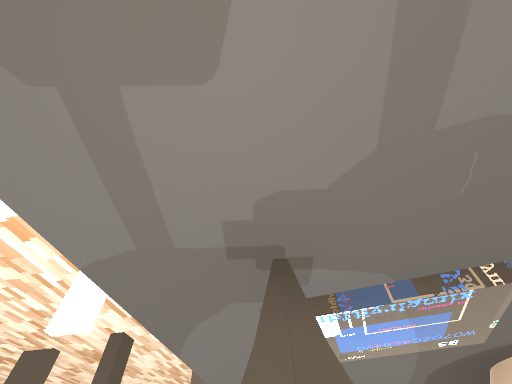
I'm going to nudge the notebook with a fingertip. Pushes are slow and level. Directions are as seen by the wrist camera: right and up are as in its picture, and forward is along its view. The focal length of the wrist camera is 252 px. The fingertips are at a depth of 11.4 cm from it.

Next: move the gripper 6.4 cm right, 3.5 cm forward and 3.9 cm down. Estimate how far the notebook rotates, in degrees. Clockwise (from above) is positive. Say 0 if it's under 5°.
11

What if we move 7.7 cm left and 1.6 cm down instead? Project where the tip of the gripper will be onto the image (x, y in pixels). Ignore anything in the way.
[109, 297]

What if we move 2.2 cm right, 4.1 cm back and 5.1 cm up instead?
[370, 126]

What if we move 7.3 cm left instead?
[118, 262]
